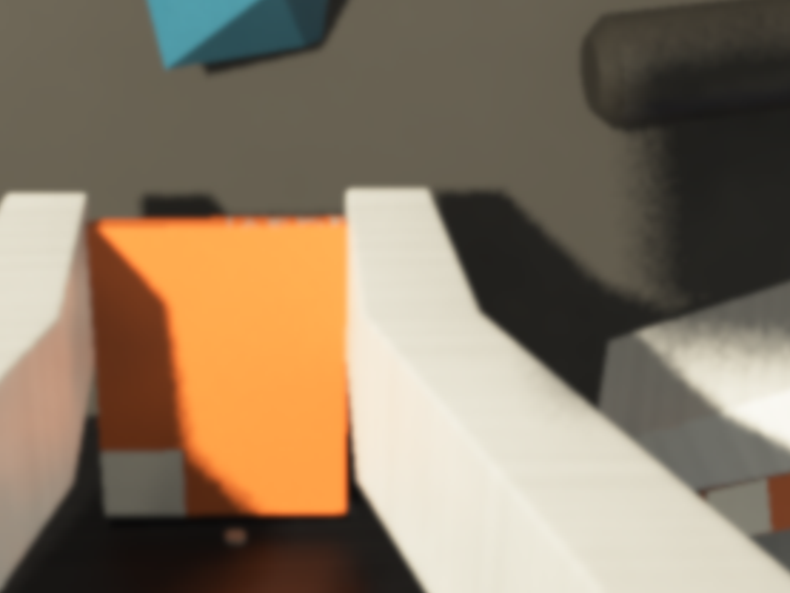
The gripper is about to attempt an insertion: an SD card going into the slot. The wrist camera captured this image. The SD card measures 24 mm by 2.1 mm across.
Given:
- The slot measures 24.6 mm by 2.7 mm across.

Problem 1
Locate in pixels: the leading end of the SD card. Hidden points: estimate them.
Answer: (225, 509)
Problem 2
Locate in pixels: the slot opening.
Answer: (232, 514)
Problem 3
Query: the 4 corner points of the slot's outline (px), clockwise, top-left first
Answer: (112, 511), (349, 502), (353, 516), (112, 526)
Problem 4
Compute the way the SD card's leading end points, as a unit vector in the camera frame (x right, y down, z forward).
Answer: [0.02, 0.88, 0.47]
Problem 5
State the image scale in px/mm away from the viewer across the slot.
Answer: 5.3
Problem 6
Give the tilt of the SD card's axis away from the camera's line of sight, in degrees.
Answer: 54
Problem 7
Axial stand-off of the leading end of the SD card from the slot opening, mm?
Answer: 2.0 mm
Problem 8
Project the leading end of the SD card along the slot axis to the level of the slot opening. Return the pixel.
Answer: (225, 526)
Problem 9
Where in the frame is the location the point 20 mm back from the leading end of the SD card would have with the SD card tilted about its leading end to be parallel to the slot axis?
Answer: (224, 331)
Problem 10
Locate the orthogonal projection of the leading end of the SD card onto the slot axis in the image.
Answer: (232, 497)
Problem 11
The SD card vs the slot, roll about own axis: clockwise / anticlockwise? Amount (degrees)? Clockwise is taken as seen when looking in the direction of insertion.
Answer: 5° clockwise
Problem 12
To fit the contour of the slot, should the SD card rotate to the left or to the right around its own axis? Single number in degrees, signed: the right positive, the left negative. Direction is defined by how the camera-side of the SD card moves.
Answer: 5
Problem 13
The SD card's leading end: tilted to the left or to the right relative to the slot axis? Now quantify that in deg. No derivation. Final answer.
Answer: 1° right
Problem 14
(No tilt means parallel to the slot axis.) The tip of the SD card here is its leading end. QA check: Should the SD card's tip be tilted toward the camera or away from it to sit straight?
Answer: The tip should be tilted 3° toward the camera.
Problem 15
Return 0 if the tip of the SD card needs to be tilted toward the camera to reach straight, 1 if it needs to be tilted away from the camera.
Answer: 0
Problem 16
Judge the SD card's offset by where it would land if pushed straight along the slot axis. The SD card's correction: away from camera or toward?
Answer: Away from the camera.
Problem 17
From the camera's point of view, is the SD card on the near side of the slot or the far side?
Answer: The near side.
